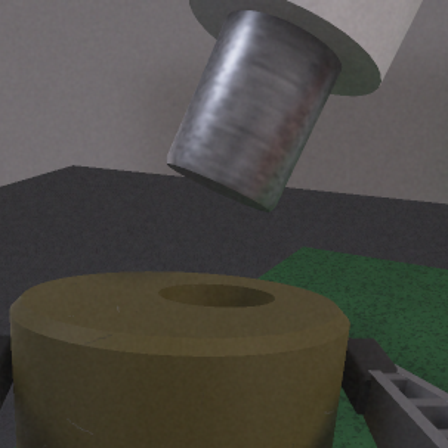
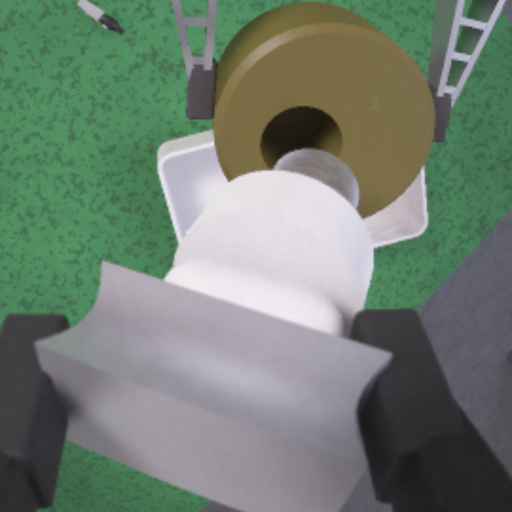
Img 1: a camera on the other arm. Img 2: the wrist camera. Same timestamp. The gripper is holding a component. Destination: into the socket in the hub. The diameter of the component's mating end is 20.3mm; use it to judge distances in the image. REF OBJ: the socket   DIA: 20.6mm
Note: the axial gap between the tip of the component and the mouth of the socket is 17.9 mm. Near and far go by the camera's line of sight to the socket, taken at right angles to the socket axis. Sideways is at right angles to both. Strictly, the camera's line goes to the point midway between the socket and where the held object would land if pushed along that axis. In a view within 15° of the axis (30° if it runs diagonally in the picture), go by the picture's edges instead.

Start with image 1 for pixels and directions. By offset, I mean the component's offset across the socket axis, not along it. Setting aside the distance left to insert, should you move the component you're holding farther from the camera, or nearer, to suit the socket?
Nearer
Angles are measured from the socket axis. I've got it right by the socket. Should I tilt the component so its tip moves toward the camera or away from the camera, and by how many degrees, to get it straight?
Tip away from the camera, 6°
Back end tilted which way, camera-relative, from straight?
Away from the camera.
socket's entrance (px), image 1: [216, 294]
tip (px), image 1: [218, 188]
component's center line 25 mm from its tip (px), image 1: [286, 39]
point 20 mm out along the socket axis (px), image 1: [224, 175]
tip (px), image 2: [314, 188]
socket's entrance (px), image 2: [301, 144]
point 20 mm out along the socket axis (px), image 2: [315, 183]
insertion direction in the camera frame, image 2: [-0.03, -0.65, 0.76]
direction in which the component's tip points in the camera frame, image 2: [0.36, -0.63, 0.69]
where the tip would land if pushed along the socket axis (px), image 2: [302, 153]
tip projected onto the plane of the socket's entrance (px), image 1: [211, 291]
